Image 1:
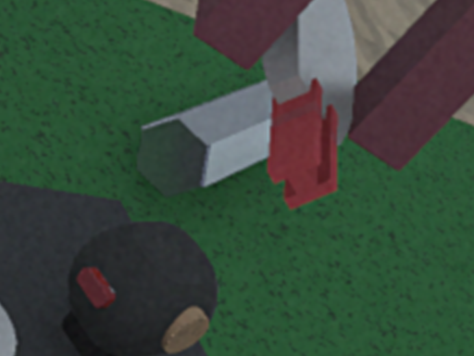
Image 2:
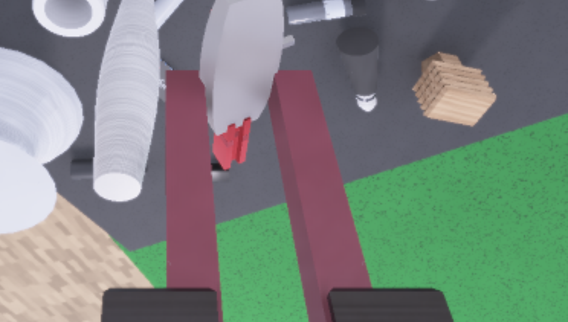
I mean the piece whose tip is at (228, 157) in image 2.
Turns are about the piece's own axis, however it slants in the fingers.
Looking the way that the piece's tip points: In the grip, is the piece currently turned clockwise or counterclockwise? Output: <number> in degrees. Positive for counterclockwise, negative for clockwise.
25
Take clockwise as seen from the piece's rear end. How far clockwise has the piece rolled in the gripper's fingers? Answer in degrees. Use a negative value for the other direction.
-25
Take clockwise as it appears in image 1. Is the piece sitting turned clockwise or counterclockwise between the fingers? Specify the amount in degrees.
25° clockwise
